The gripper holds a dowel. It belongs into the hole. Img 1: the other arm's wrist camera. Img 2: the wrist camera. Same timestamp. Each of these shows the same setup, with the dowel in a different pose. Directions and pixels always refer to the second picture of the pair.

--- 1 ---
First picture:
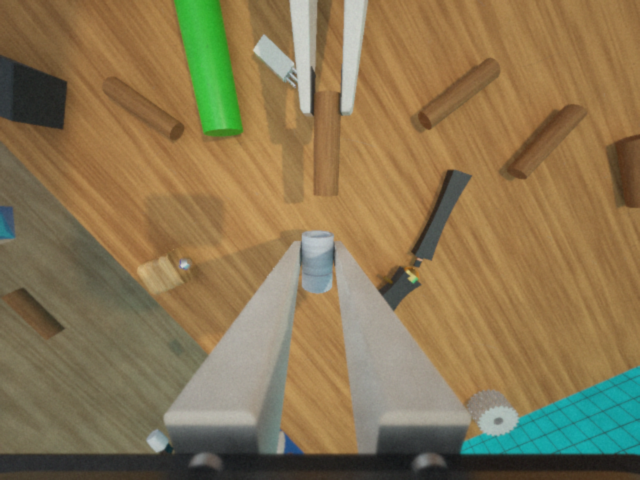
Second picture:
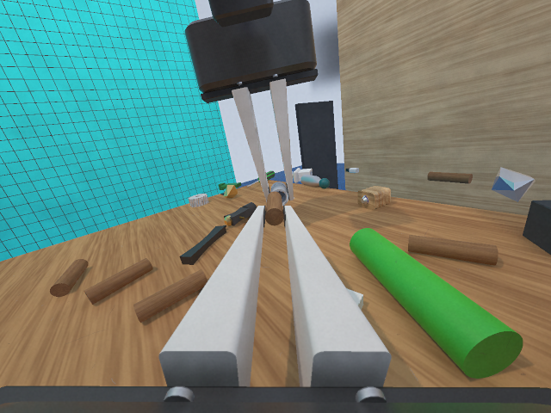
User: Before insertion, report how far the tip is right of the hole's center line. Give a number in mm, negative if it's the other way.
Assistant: -5.2

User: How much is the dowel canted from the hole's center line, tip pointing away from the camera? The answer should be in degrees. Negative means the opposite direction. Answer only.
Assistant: 2

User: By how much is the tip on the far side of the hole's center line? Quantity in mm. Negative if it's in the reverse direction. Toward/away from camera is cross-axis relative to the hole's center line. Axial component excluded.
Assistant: -7.8

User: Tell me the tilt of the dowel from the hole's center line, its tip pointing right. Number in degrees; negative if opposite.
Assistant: 0

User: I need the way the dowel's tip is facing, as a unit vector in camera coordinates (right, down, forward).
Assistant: [0.00, -0.31, 0.95]

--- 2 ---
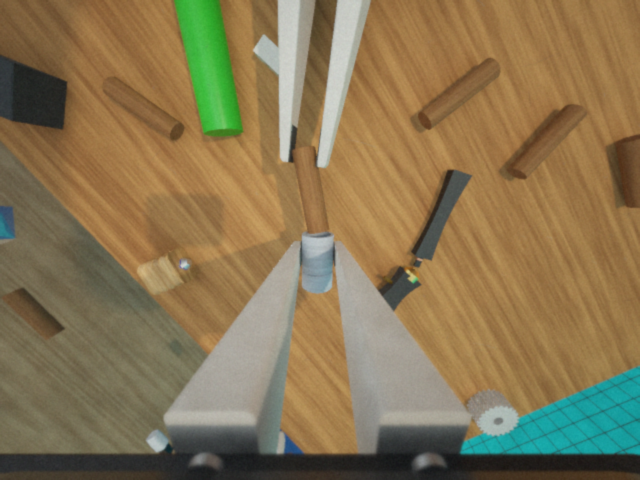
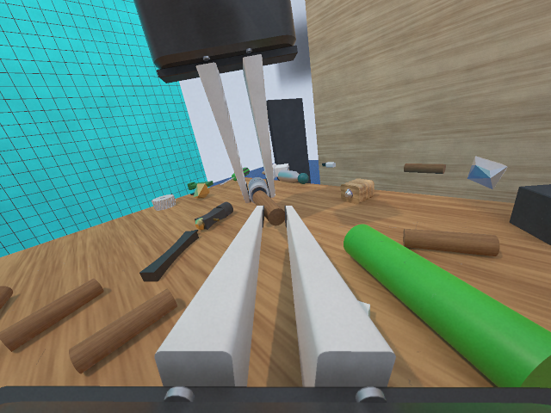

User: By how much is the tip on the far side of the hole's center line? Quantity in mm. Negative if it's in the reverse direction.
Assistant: 2.1

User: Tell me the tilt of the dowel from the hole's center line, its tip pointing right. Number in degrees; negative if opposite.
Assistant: -11

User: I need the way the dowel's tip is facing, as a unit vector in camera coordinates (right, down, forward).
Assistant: [-0.32, -0.32, 0.89]

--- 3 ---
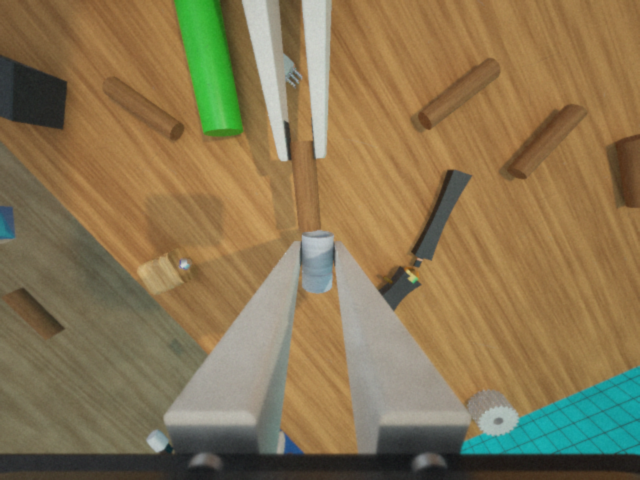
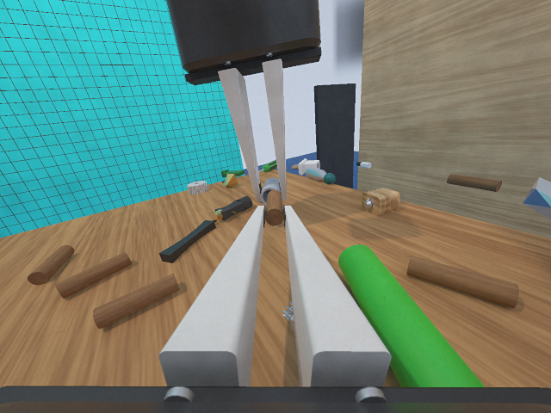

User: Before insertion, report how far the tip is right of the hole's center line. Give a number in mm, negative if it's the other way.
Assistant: 4.1

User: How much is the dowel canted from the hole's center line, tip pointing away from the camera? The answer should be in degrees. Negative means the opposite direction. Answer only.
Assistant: 5

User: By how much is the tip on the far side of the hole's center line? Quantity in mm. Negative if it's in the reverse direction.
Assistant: -3.0

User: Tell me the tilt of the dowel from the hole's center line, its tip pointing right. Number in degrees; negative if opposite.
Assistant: -4

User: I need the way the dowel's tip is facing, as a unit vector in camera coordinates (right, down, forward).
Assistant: [0.00, -0.34, 0.94]
